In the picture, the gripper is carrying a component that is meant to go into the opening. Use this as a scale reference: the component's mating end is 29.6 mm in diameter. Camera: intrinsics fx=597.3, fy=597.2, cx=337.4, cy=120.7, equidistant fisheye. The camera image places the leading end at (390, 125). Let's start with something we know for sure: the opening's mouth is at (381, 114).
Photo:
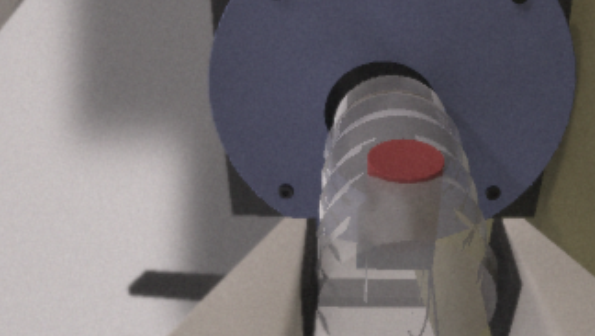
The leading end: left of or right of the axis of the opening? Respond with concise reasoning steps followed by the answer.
Leading end at (390, 125), opening at (381, 114)
Gap along the axis ≈ 4.3 mm
Pushed straight in, it lands at (389, 117)
Its miss has a component of 7.6 px right
Scale that way ≈ 3.73 px/mm
Offset = 7.6 / 3.73 = 2.0 mm
Answer: right
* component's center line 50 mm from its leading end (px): (402, 248)
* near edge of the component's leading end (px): (385, 75)
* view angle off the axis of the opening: 27°
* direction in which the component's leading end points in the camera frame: [0.03, -0.46, 0.88]
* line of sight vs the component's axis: 28°
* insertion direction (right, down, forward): [0.03, -0.46, 0.89]
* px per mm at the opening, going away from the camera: 3.3
